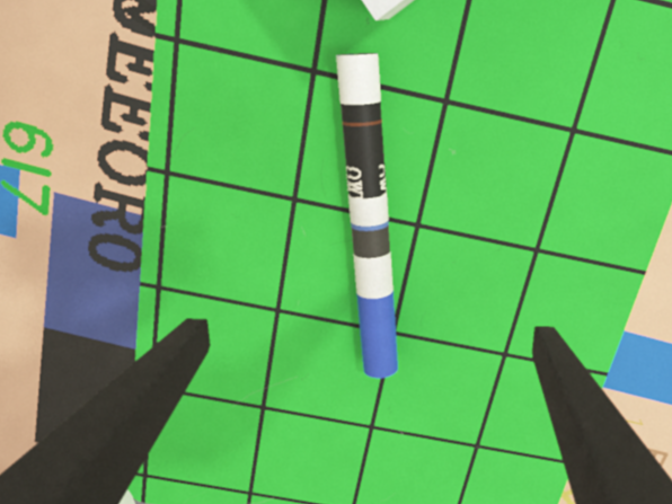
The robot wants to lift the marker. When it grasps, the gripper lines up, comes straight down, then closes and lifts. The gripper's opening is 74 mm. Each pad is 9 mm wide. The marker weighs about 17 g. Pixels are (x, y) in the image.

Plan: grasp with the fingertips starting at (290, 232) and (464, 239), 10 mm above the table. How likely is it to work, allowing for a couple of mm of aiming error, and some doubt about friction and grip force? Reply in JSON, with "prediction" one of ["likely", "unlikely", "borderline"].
{"prediction": "borderline"}
